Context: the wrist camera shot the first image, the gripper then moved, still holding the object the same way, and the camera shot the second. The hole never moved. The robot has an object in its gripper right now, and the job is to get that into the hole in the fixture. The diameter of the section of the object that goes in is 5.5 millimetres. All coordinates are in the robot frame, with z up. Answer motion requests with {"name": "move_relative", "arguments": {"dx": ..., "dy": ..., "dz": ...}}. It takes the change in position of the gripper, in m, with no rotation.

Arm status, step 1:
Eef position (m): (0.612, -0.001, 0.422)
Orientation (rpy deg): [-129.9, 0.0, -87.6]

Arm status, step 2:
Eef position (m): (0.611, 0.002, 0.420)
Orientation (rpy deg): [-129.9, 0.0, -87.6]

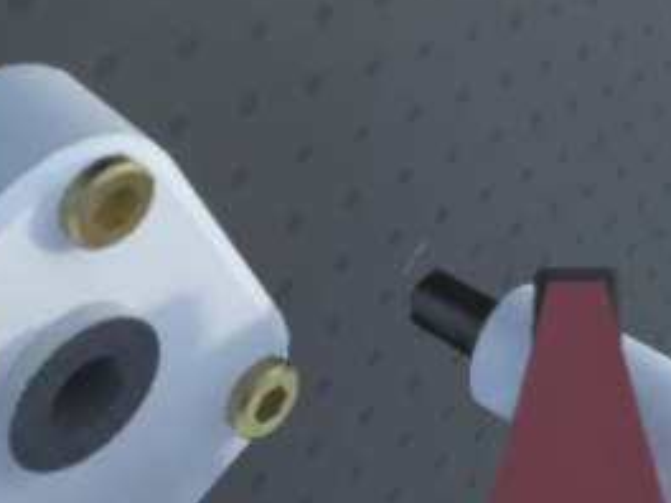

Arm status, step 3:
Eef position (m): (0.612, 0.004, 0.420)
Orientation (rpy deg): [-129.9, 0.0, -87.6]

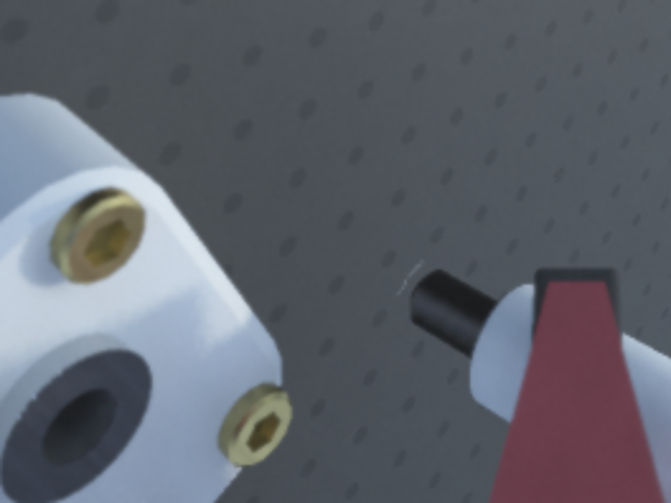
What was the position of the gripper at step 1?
(0.612, -0.001, 0.422)
